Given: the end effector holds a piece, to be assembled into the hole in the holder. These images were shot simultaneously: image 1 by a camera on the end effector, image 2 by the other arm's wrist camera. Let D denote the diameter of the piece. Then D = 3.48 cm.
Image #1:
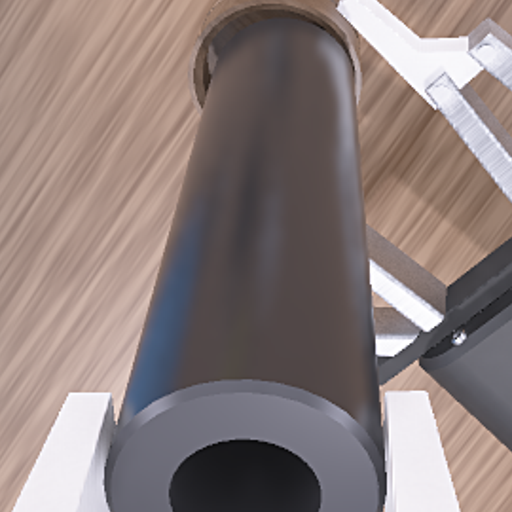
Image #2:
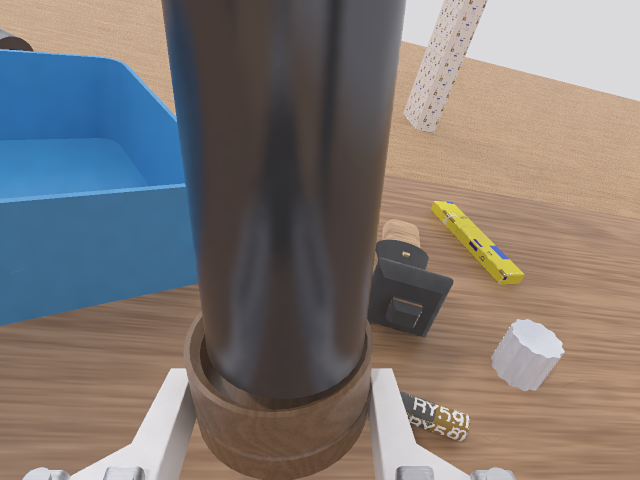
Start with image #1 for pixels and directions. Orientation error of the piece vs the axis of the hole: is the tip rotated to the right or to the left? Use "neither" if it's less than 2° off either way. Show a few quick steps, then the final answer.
Tip at (283, 86)
50 mm back along its center line: (274, 182)
If it were straight, that would be at (268, 188)
The difference has a component of 5.1 px to the right
At about 5.05 px/mm, that's 5.1 / 5.05 = 1.0 mm
Its tail end leans asin(1.0 / 50) = 1° that way, so its tip points to the left
Answer: neither
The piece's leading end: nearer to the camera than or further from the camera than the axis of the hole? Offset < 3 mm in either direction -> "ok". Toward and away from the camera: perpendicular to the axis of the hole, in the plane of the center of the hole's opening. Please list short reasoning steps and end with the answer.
Image #1: tip at (283, 86), hole at (274, 81)
Image #2: tip at (285, 333), hole at (279, 337)
Let g be the gap along the axis, d the offset away from image #1's camera, and s the offset to the right in image #1
s ≈ 2.4 mm
In image #1 it looks 0.7 mm out along the axis: 0.41 g + 0.91 d - 0.01 s = 0.7
In image #2 it looks 0.5 mm out along the axis: 0.7 g - 0.34 d - 0.63 s = 0.5
Solving: g = 2.7 mm, d = -0.4 mm
Answer: ok
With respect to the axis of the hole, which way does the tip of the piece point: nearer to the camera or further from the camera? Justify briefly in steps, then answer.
If it were straight, the piece would be seen about 24° from end-on
It's seen about 22° from end-on
Its tail end leans 24 - 22 = 2° nearer to the camera, so its tip points further from the camera
Answer: further
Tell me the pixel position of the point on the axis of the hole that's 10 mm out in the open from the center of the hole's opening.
(271, 98)
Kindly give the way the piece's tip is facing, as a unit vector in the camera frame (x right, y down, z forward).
[-0.02, -0.46, 0.89]
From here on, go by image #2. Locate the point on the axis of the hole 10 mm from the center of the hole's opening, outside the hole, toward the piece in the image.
(277, 304)
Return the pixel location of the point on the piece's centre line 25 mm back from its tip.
(285, 242)
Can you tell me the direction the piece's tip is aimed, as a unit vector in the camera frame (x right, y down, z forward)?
[-0.04, 0.82, 0.57]
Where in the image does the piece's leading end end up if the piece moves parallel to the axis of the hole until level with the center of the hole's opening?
(286, 342)
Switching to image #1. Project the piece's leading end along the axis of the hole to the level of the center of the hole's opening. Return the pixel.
(284, 81)
